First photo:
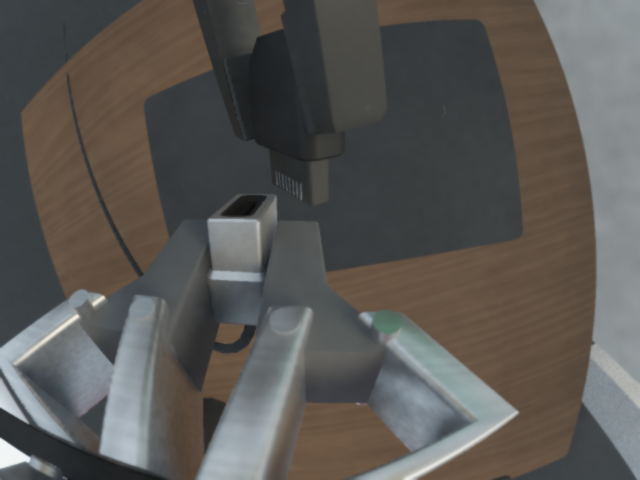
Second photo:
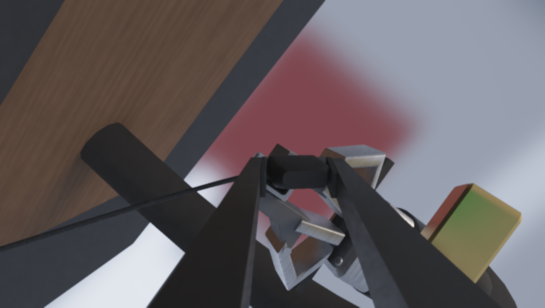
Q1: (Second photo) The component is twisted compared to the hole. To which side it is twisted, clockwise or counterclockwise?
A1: Counterclockwise

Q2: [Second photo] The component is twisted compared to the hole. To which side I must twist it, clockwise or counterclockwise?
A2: Clockwise

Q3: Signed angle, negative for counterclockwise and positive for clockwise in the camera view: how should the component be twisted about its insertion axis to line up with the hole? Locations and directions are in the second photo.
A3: 35°

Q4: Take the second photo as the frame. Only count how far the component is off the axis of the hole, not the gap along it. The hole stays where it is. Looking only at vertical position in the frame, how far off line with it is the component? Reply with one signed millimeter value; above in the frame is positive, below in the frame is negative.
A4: +9.5 mm

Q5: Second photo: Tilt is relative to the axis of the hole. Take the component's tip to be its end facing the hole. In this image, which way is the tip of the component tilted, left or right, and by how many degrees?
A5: Left, 7 degrees

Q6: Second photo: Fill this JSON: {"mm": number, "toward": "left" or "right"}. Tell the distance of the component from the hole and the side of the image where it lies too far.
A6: {"mm": 6.9, "toward": "right"}

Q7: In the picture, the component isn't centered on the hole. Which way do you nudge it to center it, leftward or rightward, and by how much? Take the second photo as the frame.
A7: Leftward, 6.9 mm

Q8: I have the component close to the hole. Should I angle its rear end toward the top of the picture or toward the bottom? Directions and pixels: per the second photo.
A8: Top

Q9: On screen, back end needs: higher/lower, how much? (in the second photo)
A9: Higher, 9°

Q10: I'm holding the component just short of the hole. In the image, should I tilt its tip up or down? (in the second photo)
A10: Down
